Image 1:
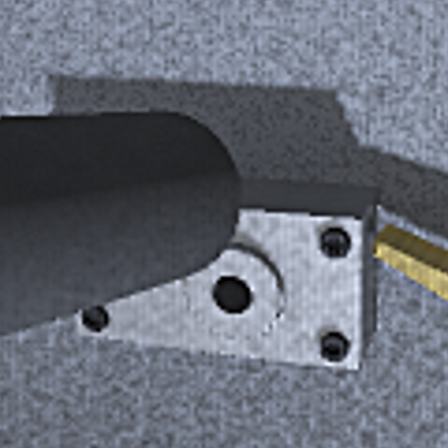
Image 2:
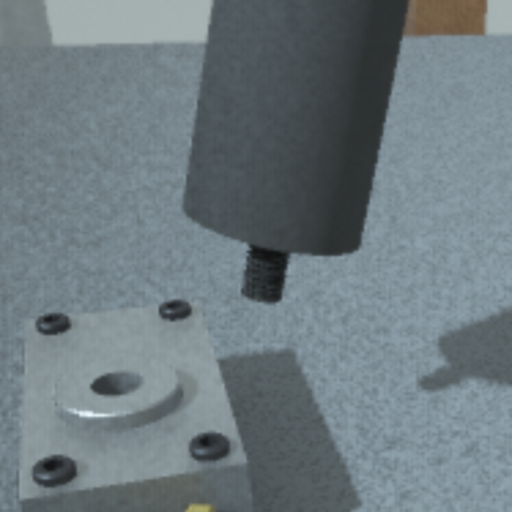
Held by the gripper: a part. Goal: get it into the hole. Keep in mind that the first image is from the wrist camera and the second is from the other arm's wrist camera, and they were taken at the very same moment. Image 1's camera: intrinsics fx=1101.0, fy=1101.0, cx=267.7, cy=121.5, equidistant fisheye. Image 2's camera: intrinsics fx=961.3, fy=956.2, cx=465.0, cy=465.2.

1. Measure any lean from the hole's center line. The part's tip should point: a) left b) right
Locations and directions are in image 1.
a
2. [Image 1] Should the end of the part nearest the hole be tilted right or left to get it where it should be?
left
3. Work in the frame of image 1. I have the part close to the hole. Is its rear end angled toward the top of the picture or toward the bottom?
Top
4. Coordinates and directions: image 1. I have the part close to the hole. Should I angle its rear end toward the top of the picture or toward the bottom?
Bottom
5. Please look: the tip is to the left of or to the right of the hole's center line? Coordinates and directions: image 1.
Left
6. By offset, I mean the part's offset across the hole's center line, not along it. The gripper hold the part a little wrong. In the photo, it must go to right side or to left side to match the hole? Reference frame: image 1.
Right side
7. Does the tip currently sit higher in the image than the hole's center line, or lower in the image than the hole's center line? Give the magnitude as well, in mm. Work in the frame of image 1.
Higher, 28.0 mm
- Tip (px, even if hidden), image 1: (189, 190)
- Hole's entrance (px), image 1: (231, 295)
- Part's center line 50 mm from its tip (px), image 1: (70, 212)
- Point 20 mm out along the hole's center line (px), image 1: (202, 335)
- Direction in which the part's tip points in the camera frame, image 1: [0.31, -0.01, 0.95]
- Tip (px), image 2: (261, 296)
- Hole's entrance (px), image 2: (117, 383)
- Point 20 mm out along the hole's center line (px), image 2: (97, 281)
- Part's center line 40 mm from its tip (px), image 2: (299, 76)
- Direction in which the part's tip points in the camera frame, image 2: [-0.25, 0.87, 0.43]
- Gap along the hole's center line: 12.1 mm
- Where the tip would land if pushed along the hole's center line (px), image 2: (266, 353)
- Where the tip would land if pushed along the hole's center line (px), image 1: (208, 172)
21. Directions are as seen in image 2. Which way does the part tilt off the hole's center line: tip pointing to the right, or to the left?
Left
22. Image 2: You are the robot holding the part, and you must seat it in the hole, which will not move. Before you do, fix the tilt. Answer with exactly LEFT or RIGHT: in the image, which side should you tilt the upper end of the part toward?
LEFT
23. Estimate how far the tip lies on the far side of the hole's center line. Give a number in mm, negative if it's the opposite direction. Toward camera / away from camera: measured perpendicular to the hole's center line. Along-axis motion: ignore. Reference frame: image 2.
5.8
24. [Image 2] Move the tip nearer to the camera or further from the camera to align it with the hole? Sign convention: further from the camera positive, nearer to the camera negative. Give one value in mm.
-5.8
